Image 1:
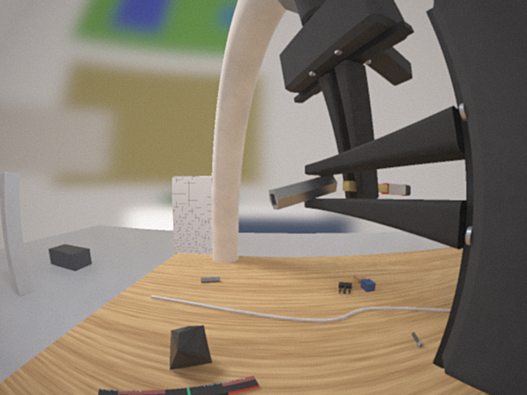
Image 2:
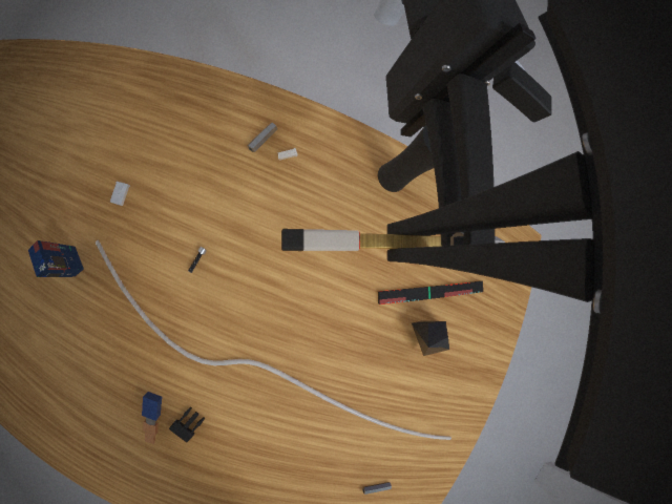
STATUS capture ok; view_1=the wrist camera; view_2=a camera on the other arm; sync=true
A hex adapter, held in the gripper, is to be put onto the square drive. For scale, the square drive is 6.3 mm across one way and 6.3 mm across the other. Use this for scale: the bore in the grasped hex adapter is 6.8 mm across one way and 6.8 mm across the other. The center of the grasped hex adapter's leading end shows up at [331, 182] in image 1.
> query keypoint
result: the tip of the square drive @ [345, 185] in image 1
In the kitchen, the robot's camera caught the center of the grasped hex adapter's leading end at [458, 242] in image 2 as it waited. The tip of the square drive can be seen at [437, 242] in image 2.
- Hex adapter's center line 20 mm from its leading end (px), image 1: [305, 190]
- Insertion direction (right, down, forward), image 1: [0.93, 0.01, 0.36]
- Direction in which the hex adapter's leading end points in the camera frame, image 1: [0.91, -0.26, 0.32]
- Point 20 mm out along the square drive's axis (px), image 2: [468, 243]
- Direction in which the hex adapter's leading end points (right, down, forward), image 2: [-0.88, -0.03, -0.48]
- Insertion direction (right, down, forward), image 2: [-0.97, 0.00, -0.23]
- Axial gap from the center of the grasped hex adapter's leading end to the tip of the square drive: 12 mm
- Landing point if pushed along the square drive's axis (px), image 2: [439, 242]
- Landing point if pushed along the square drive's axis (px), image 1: [345, 183]
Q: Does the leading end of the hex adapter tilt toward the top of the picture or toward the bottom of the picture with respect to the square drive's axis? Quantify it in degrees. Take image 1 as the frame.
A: Up, 15.7 degrees
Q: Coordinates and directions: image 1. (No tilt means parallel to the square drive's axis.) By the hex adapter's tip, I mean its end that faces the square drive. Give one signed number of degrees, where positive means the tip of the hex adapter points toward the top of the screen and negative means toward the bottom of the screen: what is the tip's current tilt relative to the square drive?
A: 15.7
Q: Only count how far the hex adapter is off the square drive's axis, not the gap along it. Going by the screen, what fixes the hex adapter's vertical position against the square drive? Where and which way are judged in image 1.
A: Bring it lower
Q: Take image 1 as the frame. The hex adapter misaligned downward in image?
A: No
